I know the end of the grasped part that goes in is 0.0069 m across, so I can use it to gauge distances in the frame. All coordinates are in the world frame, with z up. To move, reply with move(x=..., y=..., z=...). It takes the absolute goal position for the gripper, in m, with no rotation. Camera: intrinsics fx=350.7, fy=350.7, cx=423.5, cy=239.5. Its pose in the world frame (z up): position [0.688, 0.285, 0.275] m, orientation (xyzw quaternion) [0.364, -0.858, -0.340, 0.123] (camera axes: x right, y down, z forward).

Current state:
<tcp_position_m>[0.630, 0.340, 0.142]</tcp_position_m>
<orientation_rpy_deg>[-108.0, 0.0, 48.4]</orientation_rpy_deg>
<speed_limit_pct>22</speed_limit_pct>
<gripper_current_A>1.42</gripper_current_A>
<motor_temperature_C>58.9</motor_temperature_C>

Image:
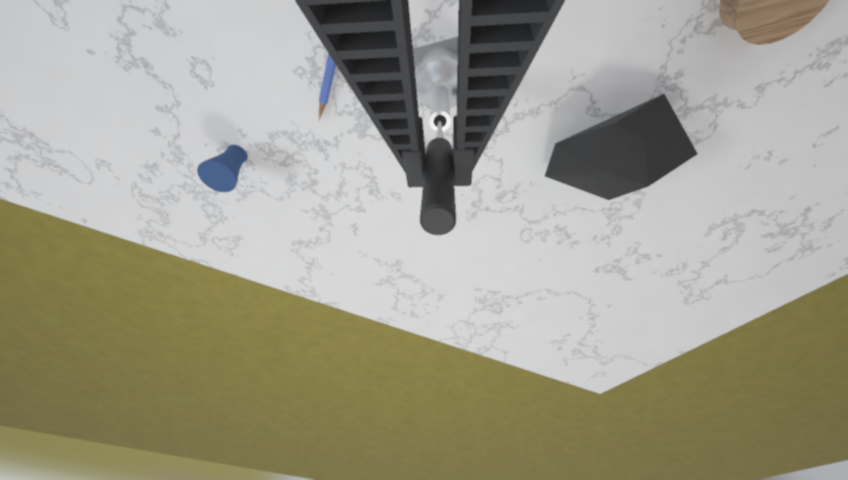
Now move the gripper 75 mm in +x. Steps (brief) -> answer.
Now at [0.630, 0.340, 0.142]
Move by [0.075, 0.000, 0.000]
x: 0.630 + 0.075 = 0.705
y: 0.340 + 0.000 = 0.340
z: 0.142 + 0.000 = 0.142
So: move(x=0.705, y=0.340, z=0.142)

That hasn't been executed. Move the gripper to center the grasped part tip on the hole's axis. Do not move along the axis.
move(x=0.630, y=0.340, z=0.142)
